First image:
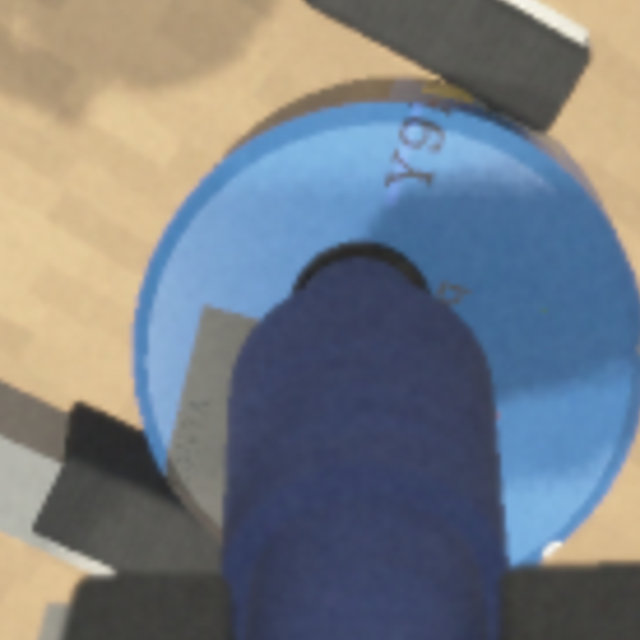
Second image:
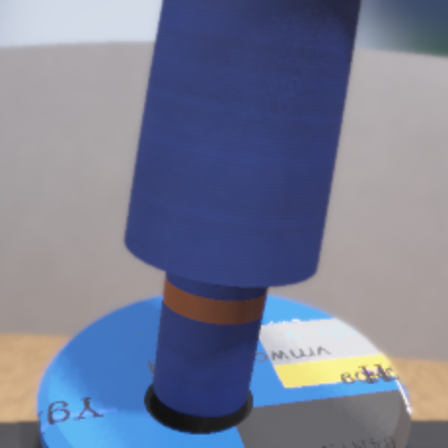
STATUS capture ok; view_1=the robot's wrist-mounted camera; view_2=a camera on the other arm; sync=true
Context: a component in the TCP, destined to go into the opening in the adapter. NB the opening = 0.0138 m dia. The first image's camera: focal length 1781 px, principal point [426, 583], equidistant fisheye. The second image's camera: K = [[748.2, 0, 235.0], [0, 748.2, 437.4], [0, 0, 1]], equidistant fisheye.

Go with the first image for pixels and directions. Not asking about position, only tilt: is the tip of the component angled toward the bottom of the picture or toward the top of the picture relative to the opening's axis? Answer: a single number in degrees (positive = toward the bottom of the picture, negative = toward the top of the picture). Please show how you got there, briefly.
Tip at [359, 316]
50 mm back along its center line: [364, 556]
If it were straight, that would be at [324, 465]
The difference has a component of 93.9 px toward the bottom of the picture
At about 12.21 px/mm, that's 93.9 / 12.21 = 7.7 mm
Its tail end leans asin(7.7 / 50) = 9° that way, so its tip points toward the top of the picture
Final answer: -9
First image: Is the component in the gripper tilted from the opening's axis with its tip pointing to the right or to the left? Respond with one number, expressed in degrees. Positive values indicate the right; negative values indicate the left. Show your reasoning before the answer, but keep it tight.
Tip at [359, 316]
50 mm back along its center line: [364, 556]
If it were straight, that would be at [324, 465]
The difference has a component of 38.0 px to the right
At about 12.82 px/mm, that's 38.0 / 12.82 = 3.0 mm
Its tail end leans asin(3.0 / 50) = 3° that way, so its tip points to the left
Final answer: -3
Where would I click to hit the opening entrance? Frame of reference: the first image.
[361, 312]
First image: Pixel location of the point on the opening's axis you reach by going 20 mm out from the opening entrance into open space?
[349, 361]
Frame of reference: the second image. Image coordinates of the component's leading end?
[199, 392]
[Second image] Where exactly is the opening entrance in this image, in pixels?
[198, 398]
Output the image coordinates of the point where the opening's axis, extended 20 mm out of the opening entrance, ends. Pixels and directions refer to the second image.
[202, 272]
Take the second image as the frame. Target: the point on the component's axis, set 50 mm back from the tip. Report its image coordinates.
[258, 21]
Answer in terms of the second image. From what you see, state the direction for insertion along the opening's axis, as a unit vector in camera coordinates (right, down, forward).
[-0.05, 0.76, 0.65]
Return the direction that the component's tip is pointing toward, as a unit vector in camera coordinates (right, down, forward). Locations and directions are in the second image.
[-0.15, 0.83, 0.54]
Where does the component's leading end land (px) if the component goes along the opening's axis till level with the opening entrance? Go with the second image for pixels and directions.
[199, 399]
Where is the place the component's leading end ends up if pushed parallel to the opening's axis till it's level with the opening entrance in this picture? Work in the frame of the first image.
[360, 313]
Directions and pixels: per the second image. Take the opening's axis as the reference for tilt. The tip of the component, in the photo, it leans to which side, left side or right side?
left
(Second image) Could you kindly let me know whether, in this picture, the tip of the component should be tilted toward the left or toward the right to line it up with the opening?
The tip should be tilted toward the right.
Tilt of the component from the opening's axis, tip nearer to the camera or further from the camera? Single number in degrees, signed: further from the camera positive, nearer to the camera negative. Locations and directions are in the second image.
-7
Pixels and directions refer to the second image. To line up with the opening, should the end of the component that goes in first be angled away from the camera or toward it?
away
